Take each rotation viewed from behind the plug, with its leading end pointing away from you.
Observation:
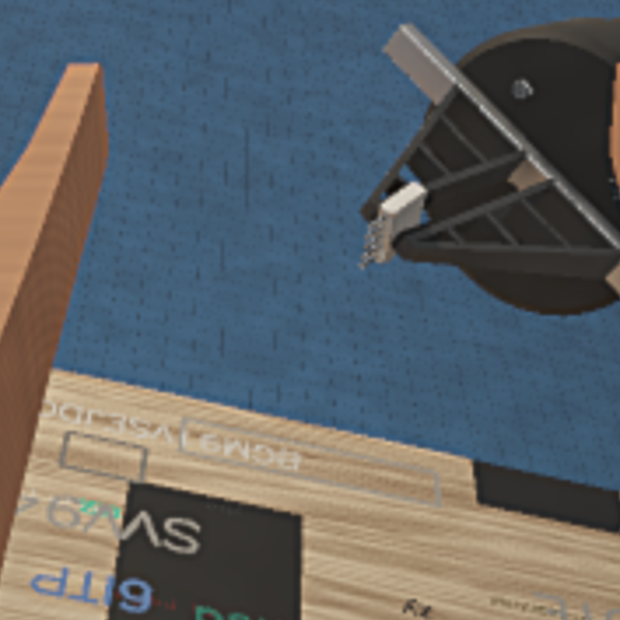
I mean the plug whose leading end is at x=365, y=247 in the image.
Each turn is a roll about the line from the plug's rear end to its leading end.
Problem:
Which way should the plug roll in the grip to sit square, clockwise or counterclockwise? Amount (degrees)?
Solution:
Counterclockwise, 18°
